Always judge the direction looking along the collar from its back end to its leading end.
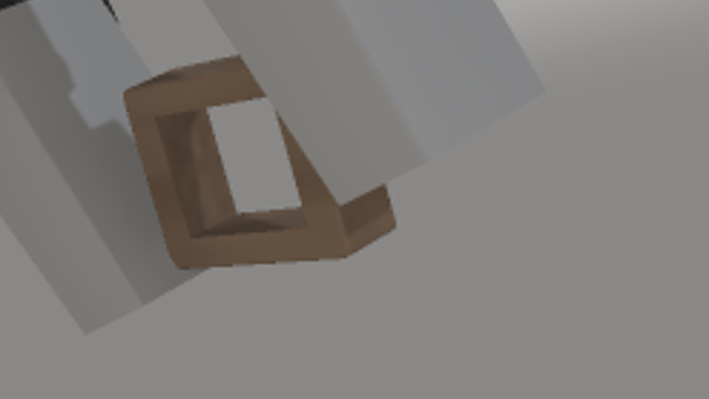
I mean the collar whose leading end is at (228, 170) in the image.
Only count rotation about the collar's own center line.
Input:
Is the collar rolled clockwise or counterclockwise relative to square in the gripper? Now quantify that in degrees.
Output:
counterclockwise, 20°
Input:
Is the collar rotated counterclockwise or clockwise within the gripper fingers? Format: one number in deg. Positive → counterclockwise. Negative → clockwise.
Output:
20
